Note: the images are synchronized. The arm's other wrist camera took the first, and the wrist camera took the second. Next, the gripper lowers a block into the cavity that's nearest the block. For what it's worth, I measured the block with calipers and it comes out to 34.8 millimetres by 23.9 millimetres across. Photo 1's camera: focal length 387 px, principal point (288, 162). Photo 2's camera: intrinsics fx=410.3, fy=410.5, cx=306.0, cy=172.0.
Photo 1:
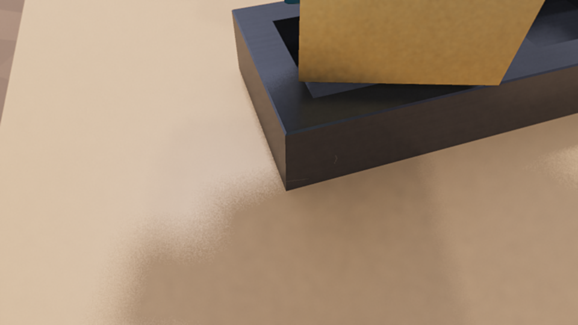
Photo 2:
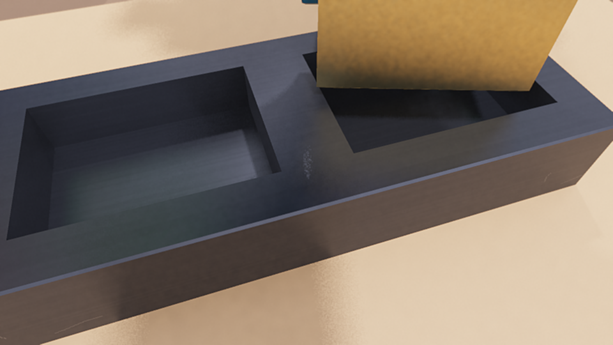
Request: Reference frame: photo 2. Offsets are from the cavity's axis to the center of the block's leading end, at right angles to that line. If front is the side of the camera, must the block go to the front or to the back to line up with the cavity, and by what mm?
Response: To the front, 5 mm.
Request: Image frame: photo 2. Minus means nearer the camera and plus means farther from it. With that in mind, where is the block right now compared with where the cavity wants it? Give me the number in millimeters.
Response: +5 mm
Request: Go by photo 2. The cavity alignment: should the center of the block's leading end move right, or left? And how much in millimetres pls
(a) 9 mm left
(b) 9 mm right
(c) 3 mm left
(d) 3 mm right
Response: d
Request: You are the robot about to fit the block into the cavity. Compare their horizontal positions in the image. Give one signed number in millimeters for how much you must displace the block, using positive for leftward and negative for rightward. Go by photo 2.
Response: -3 mm
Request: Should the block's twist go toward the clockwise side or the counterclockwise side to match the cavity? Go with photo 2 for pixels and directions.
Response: counterclockwise
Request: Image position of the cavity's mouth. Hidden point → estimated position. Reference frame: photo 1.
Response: (375, 38)
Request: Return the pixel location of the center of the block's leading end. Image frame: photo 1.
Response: (388, 45)
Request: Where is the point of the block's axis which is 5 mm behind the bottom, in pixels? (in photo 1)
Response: (393, 22)
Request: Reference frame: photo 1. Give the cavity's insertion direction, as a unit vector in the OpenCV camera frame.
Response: [0.00, 0.62, 0.78]
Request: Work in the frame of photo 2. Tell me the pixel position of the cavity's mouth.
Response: (422, 76)
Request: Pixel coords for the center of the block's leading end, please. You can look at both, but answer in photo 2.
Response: (412, 48)
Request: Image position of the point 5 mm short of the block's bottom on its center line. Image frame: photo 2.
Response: (417, 24)
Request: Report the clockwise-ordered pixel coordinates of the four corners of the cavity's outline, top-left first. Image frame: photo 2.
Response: (301, 54), (473, 20), (557, 102), (353, 153)
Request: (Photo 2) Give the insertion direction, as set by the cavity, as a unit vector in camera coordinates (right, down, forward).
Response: [0.00, 0.62, 0.78]
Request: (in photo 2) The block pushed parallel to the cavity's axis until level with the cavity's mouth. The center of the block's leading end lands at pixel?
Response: (409, 58)
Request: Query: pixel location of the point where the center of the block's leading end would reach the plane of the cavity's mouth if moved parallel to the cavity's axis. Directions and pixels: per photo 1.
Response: (386, 54)
